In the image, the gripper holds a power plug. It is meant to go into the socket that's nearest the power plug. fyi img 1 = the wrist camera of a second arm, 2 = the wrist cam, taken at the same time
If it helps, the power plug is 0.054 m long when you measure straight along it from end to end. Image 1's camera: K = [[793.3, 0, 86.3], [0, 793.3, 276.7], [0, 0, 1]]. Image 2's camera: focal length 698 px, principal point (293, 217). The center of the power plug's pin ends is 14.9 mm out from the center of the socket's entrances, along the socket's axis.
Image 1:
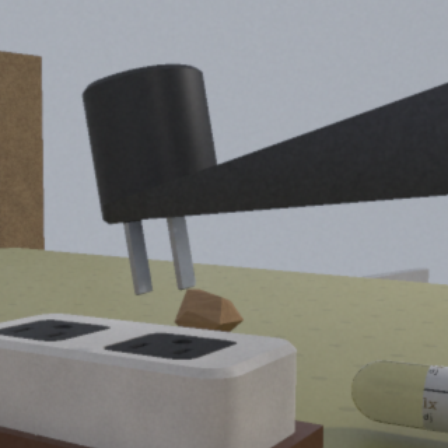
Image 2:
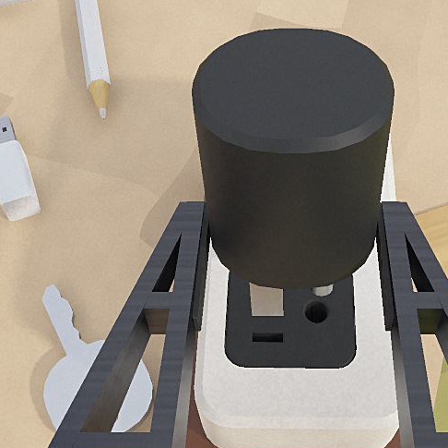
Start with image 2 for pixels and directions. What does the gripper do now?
Swing the power plug's top 3° right and 10° closer to the camera, pivoting on its tip. Move the power plug 1 mm farther from the camera. Then guide it straight in.
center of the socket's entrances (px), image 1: (170, 345)
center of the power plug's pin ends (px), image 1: (175, 288)
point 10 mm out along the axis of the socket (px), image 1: (170, 306)
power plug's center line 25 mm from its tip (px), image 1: (159, 191)
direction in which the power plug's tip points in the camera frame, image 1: [0.16, 0.99, 0.04]
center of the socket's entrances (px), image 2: (290, 310)
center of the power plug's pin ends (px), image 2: (293, 287)
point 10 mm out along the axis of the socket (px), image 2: (292, 291)
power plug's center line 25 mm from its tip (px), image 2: (293, 207)
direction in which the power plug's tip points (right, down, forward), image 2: [0.00, 0.66, 0.75]
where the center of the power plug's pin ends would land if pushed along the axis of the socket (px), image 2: (290, 316)
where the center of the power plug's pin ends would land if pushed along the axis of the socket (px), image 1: (175, 345)
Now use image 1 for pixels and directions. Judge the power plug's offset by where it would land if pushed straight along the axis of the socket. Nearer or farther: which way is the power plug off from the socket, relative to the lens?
Nearer
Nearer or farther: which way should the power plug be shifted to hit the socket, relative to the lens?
Farther
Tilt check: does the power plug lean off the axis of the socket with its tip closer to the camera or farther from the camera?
closer
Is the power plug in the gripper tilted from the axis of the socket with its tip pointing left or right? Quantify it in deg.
9° right
